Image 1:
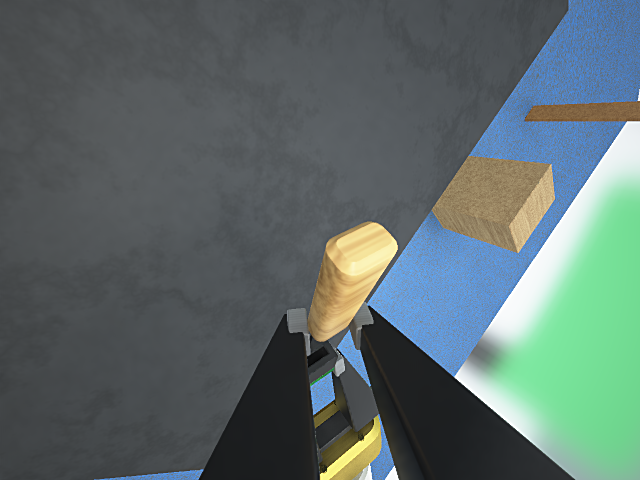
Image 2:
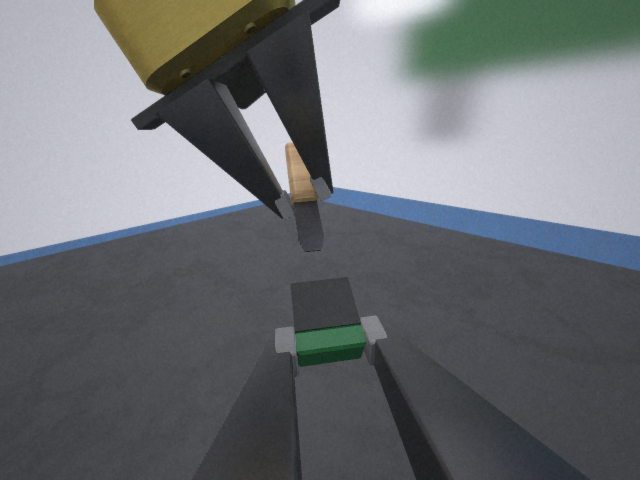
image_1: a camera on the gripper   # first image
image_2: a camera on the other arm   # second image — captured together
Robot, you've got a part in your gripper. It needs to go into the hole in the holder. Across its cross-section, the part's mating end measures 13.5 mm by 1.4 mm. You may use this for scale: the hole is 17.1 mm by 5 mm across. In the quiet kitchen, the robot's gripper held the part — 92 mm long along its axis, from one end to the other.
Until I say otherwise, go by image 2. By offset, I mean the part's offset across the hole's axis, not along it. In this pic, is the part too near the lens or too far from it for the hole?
Too near
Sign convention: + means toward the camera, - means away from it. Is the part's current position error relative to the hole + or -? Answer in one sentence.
The error is +.
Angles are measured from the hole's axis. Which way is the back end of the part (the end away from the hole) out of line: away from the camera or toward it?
Toward it
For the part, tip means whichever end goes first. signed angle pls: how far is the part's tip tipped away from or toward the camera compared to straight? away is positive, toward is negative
+7°
